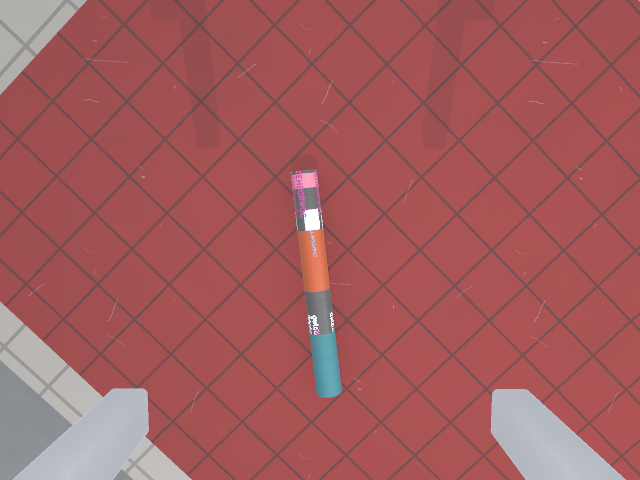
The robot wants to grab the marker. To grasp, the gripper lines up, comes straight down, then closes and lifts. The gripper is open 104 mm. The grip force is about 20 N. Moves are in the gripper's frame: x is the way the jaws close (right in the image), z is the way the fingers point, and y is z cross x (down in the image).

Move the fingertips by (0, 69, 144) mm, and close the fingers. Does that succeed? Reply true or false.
false
